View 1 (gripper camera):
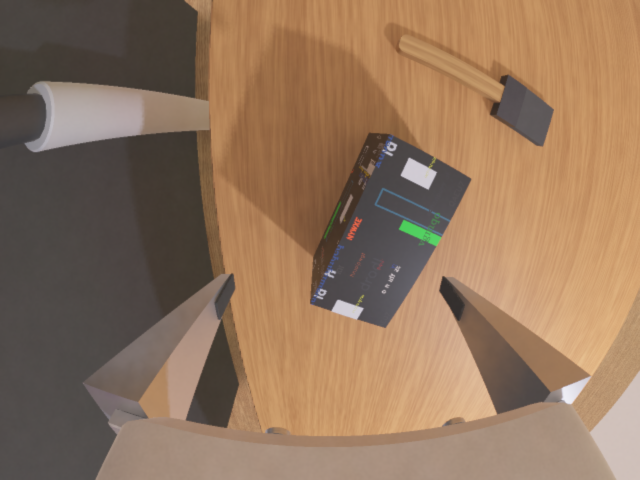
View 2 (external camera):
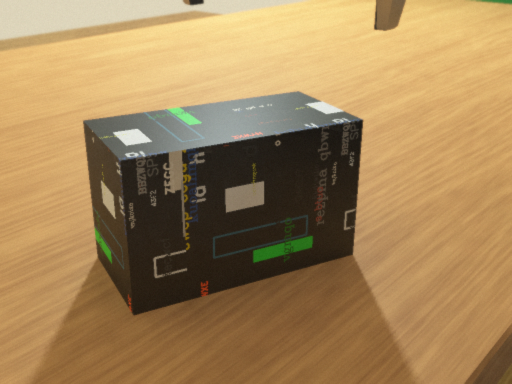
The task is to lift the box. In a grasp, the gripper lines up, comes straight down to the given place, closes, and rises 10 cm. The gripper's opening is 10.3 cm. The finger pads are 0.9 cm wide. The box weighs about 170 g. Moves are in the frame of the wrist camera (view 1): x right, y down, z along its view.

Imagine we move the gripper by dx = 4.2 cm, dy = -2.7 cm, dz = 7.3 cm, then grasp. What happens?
It's held firmly, and lifts cleanly.

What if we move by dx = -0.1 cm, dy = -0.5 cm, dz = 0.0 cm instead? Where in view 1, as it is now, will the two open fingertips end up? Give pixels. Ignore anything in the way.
(231, 270) and (438, 273)

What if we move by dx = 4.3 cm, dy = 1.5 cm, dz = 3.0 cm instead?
(322, 299) and (478, 296)

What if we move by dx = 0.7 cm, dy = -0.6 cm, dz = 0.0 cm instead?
(248, 268) and (453, 271)

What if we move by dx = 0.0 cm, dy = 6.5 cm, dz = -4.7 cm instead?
(216, 450) and (463, 445)
